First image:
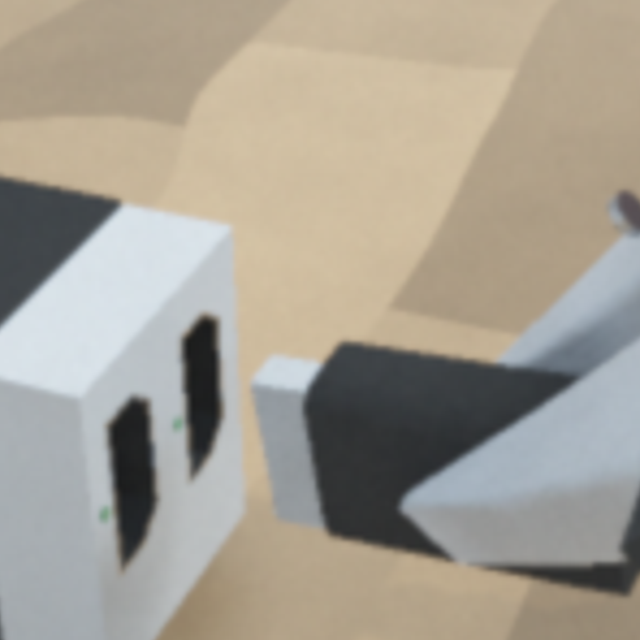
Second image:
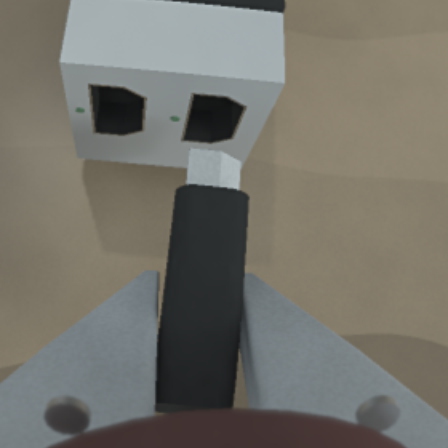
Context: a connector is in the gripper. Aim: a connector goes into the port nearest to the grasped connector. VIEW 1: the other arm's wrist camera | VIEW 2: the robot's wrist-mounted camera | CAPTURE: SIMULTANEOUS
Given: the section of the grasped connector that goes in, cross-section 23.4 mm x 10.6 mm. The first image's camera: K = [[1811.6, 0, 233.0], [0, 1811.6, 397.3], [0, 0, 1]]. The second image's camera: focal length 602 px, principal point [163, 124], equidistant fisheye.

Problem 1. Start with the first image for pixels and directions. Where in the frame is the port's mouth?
[203, 390]

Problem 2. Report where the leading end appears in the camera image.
[280, 429]

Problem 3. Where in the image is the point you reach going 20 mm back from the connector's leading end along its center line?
[414, 453]

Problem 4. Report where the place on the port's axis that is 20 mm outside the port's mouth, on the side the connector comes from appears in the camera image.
[338, 422]

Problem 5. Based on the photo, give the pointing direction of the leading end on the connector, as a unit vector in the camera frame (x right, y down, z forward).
[-0.87, -0.15, 0.46]

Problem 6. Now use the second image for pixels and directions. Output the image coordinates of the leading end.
[211, 176]

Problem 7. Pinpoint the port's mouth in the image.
[212, 121]

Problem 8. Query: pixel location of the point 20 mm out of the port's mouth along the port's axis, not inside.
[209, 209]

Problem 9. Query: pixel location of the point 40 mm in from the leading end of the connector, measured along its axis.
[193, 360]

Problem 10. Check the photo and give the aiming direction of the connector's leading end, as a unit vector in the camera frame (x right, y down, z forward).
[0.11, -0.85, 0.52]

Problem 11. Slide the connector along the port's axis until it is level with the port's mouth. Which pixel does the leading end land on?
[213, 129]

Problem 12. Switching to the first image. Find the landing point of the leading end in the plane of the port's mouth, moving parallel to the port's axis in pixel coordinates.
[206, 411]

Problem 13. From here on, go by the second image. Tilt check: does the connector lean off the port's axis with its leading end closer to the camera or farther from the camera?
farther

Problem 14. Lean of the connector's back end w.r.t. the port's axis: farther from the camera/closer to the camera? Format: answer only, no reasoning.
closer

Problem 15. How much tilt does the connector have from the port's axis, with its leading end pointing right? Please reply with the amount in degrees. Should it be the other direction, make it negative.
2

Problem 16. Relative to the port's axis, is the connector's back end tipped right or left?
left

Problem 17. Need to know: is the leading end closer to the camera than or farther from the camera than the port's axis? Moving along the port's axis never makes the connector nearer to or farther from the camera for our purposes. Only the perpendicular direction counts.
farther

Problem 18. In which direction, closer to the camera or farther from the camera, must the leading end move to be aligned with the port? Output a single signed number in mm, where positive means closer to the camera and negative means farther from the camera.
4.1

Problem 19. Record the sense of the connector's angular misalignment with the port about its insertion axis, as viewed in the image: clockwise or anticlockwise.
anticlockwise

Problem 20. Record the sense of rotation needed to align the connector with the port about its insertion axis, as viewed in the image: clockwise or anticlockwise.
clockwise

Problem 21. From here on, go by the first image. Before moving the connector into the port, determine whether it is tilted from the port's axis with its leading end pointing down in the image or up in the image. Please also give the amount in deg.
down, 3°

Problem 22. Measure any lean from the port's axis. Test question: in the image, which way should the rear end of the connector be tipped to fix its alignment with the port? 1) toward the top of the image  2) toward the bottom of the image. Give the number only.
2

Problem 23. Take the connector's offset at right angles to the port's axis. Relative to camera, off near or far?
Far
